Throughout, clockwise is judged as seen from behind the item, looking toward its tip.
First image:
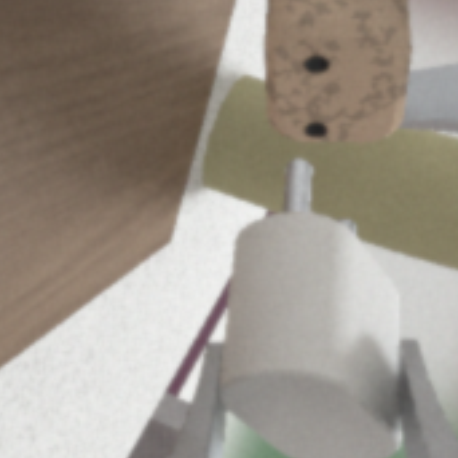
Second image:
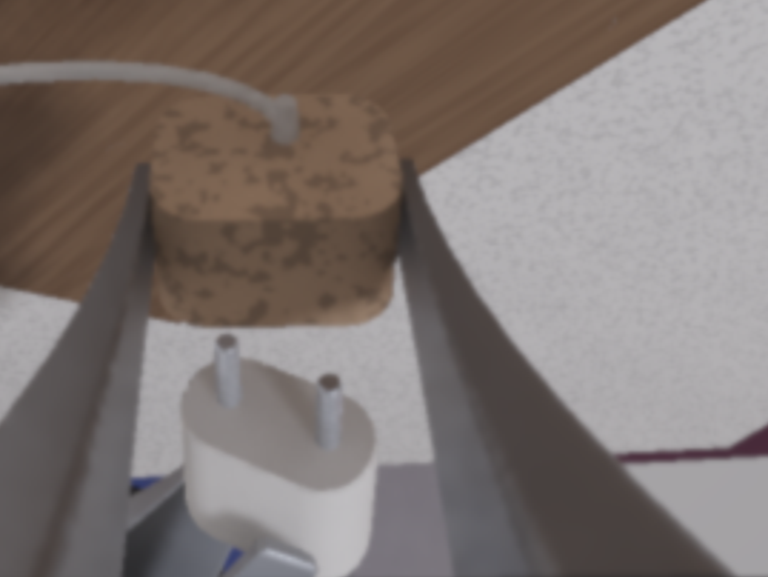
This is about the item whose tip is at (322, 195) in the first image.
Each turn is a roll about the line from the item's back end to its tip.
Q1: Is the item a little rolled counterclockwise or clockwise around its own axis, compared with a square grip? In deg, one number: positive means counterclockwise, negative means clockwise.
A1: 26
